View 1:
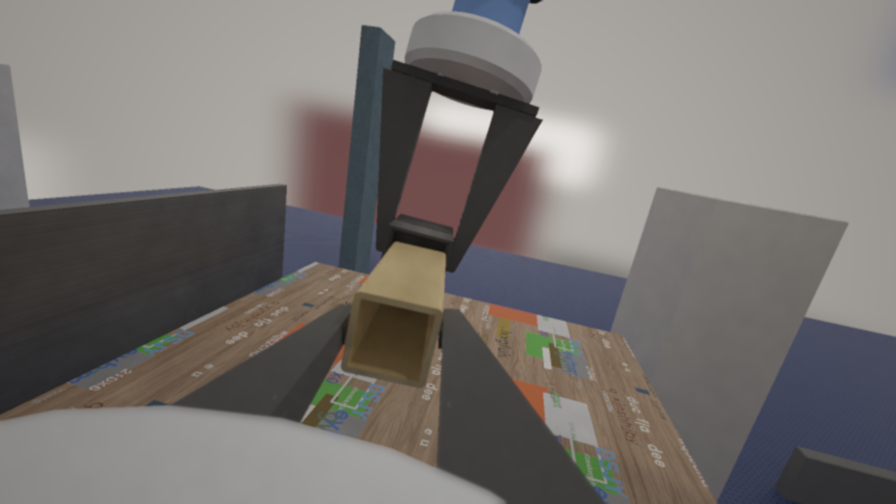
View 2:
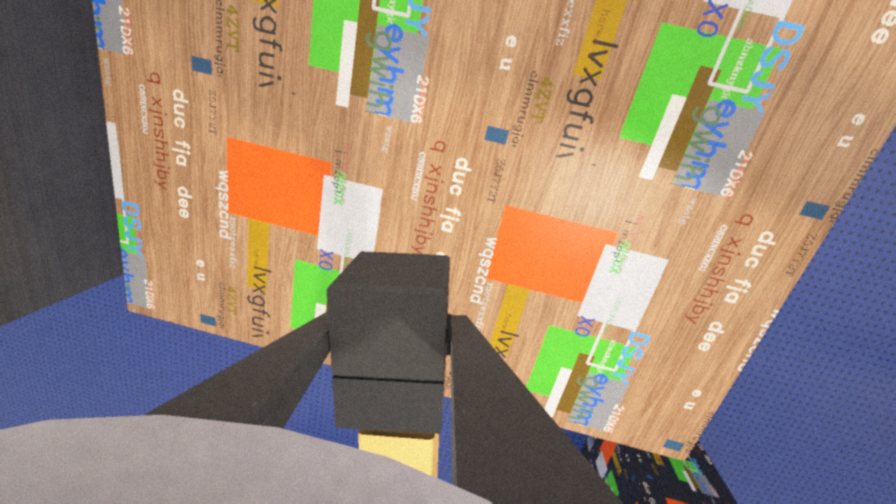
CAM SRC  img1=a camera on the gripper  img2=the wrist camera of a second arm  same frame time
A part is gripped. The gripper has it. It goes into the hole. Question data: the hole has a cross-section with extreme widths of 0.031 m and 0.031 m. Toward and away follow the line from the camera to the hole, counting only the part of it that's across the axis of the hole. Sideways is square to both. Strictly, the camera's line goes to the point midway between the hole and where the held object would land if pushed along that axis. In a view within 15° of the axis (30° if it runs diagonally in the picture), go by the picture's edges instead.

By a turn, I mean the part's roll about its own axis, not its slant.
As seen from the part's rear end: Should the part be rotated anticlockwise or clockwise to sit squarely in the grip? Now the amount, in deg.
anticlockwise, 11°

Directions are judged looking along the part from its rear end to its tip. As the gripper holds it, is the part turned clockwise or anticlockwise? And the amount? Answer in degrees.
clockwise, 11°

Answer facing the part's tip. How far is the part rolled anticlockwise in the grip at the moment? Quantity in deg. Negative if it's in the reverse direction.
11

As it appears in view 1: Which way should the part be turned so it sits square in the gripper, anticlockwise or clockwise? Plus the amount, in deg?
anticlockwise, 11°

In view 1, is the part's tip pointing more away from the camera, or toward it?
away
